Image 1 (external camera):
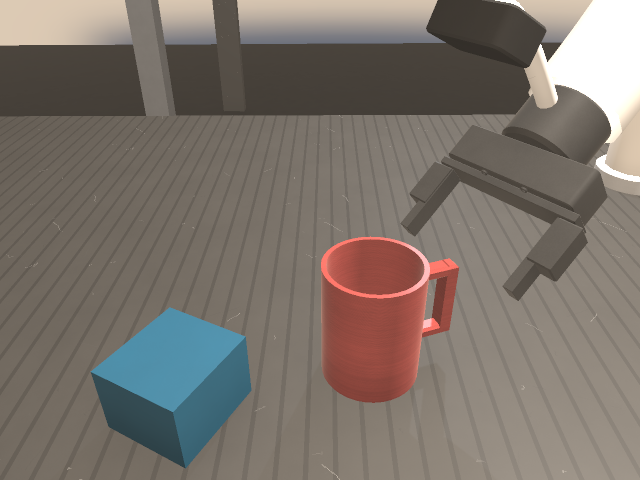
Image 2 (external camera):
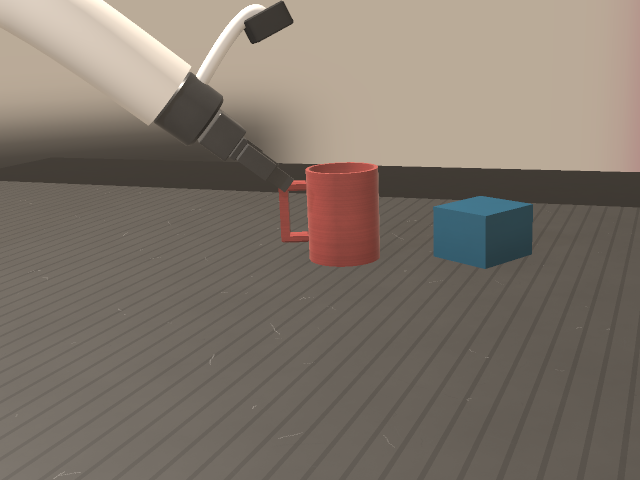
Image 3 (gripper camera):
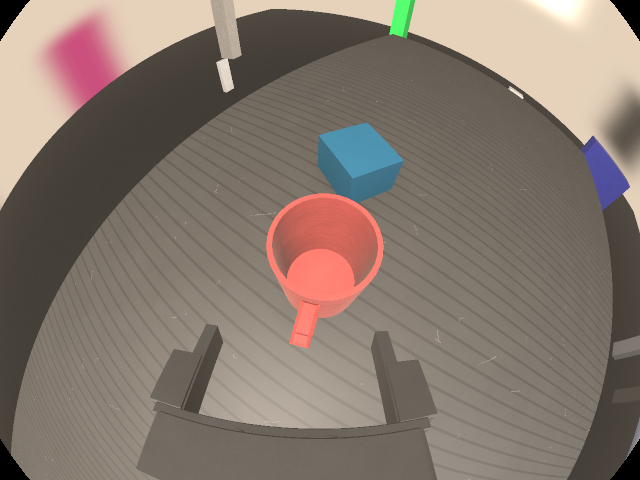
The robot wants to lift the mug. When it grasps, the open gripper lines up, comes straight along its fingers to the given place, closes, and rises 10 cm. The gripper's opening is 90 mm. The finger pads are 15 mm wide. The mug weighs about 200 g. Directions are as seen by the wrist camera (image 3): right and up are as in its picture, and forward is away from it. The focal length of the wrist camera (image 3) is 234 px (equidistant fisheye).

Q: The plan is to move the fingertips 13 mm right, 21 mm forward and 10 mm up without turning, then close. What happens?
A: It's held firmly, and lifts cleanly.
